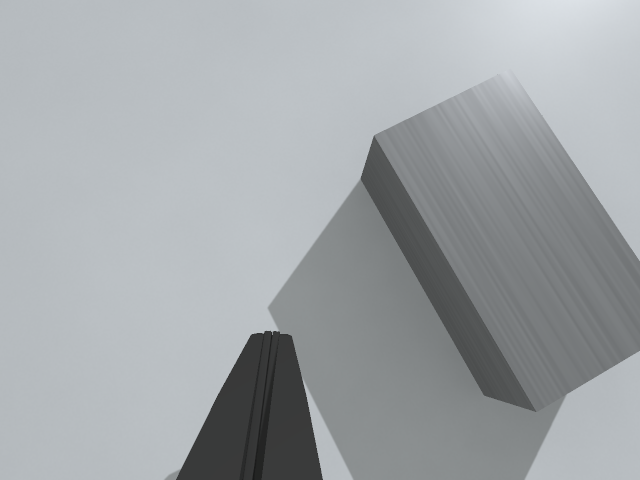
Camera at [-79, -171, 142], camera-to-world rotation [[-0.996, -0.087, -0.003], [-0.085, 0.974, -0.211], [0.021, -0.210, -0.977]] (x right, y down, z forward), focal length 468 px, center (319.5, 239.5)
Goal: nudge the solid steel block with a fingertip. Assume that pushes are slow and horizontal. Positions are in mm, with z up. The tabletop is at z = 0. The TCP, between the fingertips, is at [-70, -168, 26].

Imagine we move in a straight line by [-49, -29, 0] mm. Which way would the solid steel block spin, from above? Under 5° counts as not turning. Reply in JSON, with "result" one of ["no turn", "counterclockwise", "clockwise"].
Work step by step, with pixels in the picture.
The push goes from [272, 347] to [477, 247].
In the picture, it goes mostly right.
The center of mass is at [496, 240]. Projected to the push's height, it's at [510, 233].
The push's line passes through the center of mass.
Pushing right, through the center of mass, slides it with almost no turn.
Answer: {"result": "no turn"}
